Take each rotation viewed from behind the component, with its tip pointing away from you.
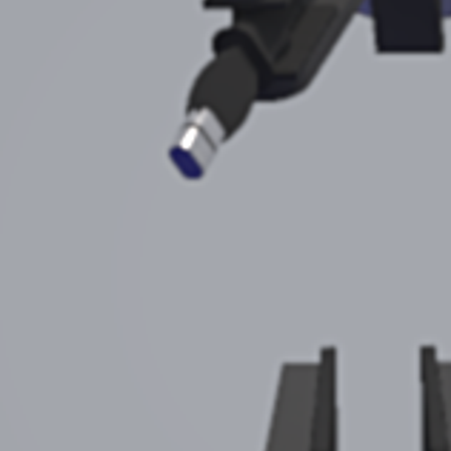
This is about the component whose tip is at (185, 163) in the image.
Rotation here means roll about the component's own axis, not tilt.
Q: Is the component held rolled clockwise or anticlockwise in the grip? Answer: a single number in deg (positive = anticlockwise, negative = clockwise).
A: -23
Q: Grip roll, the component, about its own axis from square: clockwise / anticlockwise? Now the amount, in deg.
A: clockwise, 23°
